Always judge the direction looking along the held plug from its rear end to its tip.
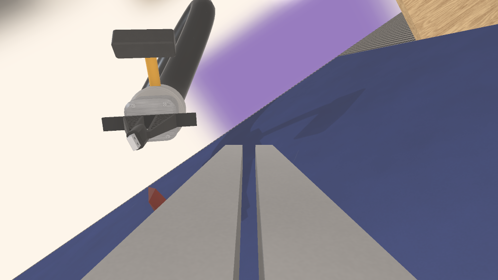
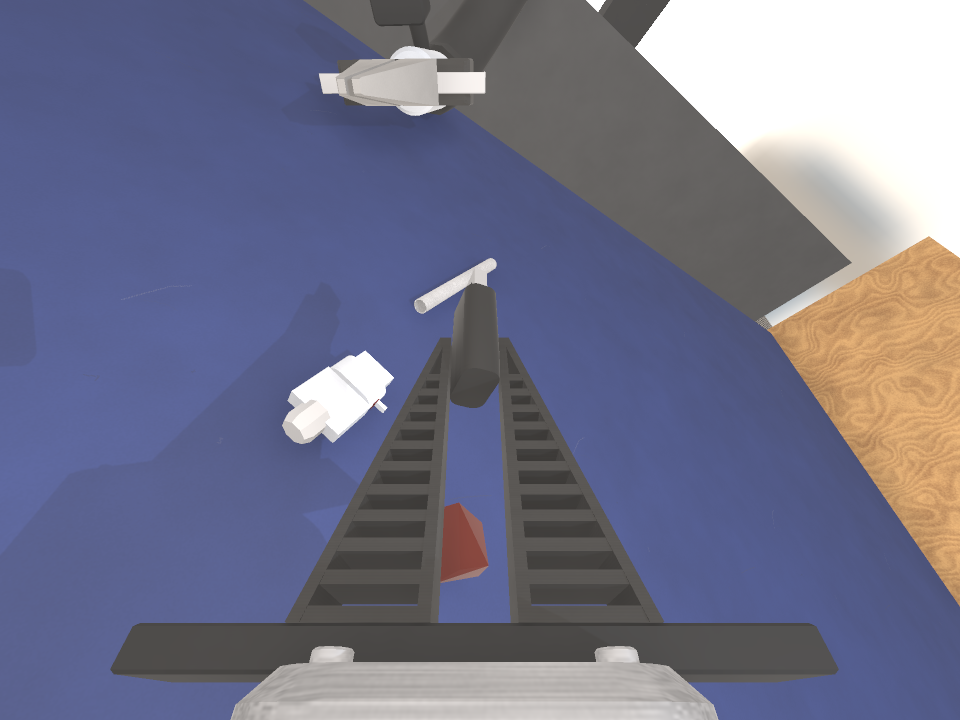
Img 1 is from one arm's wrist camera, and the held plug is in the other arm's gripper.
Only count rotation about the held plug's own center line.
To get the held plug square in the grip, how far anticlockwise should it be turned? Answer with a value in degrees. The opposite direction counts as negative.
+21
